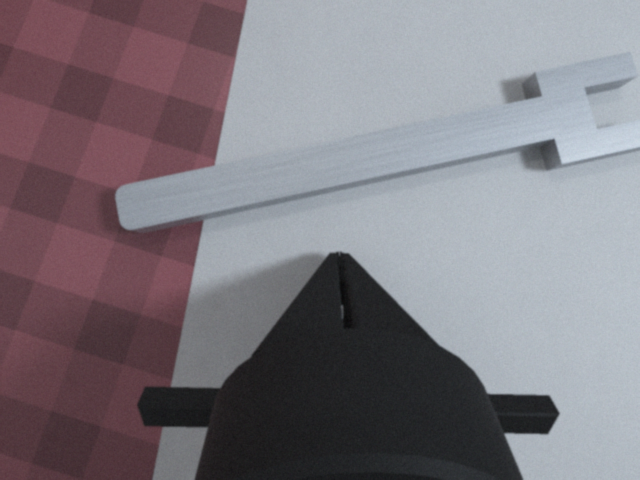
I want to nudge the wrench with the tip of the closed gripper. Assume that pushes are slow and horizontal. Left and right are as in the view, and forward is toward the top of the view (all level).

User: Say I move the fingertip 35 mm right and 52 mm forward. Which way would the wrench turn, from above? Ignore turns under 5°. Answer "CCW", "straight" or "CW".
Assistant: straight

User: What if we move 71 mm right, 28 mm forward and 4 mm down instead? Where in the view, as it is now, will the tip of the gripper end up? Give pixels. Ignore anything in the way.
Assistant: (514, 193)
